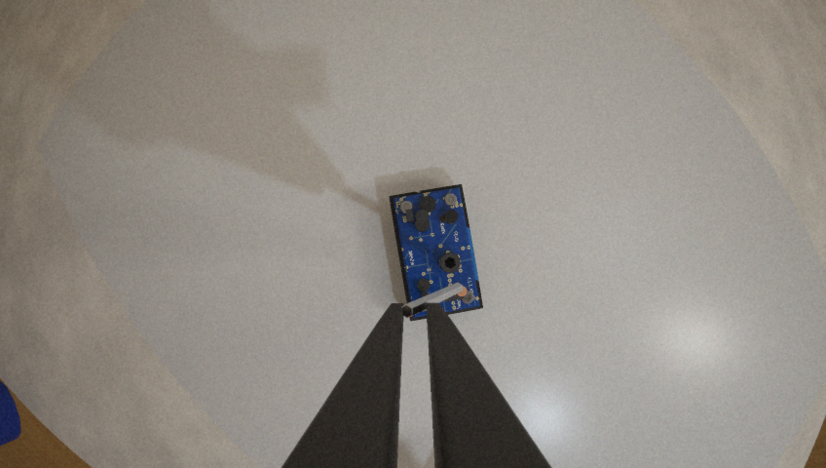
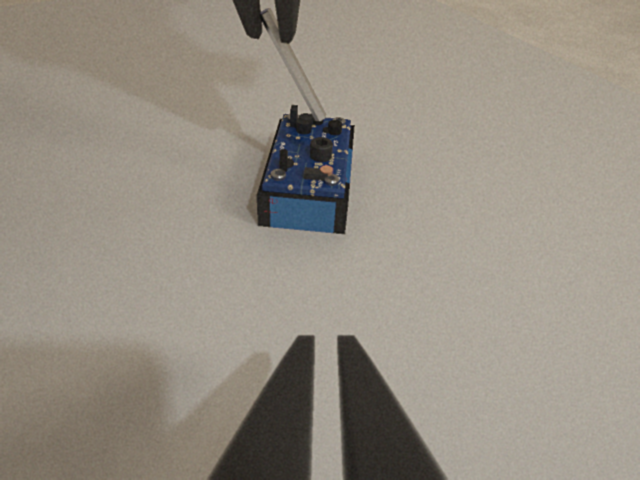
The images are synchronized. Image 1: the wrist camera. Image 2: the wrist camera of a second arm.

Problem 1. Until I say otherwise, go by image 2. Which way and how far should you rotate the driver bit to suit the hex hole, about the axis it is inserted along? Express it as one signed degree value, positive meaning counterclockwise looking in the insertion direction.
+9°
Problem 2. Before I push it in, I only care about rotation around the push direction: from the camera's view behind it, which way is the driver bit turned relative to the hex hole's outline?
Clockwise
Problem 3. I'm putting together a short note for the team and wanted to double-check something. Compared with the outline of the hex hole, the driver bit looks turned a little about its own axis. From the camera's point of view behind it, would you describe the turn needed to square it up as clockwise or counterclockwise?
Counterclockwise
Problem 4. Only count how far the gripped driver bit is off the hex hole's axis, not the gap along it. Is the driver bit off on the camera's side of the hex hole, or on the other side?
the camera's side
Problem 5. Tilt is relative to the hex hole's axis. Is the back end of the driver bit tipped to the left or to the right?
left
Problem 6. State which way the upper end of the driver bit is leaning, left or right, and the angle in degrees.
Left, 29 degrees
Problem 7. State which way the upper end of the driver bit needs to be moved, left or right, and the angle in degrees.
Right, 29 degrees
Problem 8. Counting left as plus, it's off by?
0.6 mm
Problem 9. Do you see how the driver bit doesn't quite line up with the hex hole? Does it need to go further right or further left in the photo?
It needs to go further right.
